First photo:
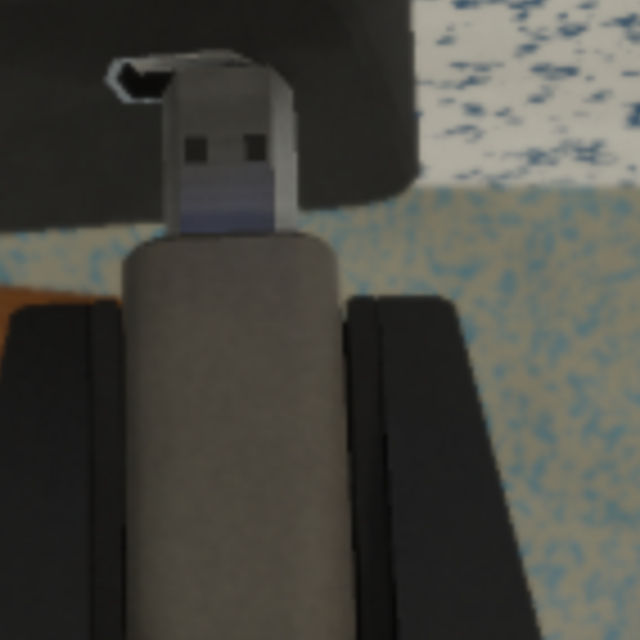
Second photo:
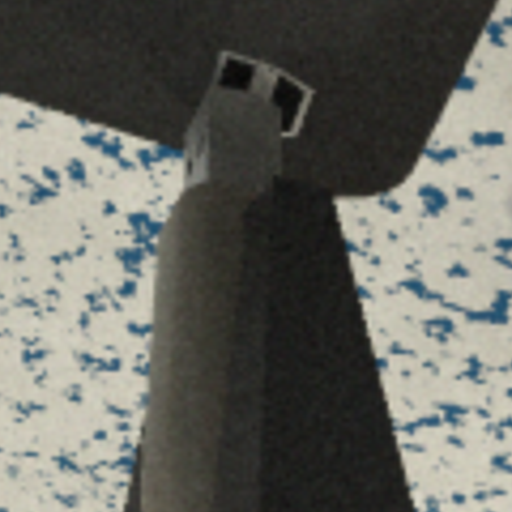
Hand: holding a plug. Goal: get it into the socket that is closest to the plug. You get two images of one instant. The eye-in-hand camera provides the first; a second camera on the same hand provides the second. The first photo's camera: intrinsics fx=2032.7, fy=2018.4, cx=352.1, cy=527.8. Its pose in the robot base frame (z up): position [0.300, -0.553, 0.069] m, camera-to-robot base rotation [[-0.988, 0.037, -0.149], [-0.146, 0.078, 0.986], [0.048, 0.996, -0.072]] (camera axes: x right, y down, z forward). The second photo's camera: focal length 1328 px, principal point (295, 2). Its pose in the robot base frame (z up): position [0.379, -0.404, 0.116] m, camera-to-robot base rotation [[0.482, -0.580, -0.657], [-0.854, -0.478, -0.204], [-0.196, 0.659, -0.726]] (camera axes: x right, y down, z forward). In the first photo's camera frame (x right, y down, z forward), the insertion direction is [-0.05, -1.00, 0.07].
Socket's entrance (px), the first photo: (186, 76)
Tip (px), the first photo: (227, 94)
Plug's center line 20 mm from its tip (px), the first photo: (236, 394)
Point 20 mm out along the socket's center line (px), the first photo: (200, 397)
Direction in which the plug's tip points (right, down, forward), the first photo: [-0.04, -0.95, 0.29]
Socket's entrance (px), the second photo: (258, 99)
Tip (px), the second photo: (235, 115)
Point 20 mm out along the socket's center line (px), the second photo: (205, 272)
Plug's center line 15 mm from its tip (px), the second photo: (232, 252)
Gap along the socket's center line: 0.9 mm
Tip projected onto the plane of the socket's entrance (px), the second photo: (237, 109)
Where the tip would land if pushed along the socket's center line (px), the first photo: (227, 80)

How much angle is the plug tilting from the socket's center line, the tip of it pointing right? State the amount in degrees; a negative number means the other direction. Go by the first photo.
1

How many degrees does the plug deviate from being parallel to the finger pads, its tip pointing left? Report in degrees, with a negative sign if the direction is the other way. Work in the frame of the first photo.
0

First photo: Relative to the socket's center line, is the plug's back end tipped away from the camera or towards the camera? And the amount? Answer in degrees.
13° towards

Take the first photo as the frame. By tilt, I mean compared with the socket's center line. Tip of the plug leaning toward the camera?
No

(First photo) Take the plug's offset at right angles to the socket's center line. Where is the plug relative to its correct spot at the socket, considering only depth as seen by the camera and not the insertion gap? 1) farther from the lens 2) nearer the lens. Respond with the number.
1

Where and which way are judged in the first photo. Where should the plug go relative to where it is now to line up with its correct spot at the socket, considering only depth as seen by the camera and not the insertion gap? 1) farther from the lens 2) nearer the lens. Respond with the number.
2

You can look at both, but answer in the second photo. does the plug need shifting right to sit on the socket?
yes

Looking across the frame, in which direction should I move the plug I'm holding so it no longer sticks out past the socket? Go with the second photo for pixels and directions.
To the right.

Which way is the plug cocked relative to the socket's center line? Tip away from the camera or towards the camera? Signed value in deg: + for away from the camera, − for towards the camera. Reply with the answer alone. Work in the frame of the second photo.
-2

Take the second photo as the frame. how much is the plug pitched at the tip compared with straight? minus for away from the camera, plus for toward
+2°
